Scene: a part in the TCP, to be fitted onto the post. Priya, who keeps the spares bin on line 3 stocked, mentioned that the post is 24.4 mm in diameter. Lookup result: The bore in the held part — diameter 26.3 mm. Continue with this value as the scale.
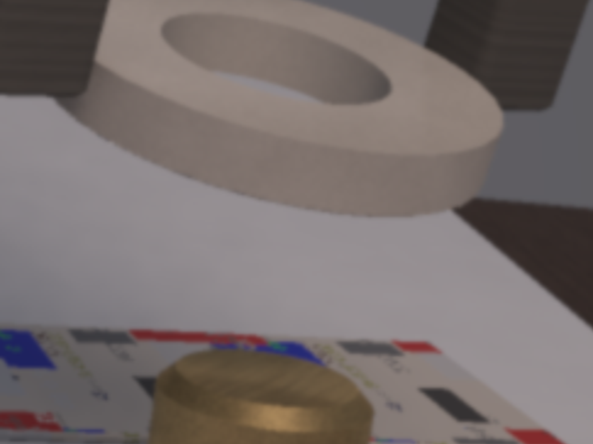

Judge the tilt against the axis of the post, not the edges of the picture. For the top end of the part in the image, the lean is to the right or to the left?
right
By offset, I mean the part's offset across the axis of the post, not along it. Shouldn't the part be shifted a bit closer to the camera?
Yes
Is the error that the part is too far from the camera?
Yes
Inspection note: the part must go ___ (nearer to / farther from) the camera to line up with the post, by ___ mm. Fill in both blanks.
Nearer to, 7 mm
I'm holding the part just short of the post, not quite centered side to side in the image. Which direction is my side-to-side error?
Leftward.
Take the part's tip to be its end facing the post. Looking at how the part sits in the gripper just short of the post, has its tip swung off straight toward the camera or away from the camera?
Its tip has swung 9.1° away from the camera.
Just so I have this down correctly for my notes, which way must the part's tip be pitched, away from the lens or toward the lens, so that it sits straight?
Toward
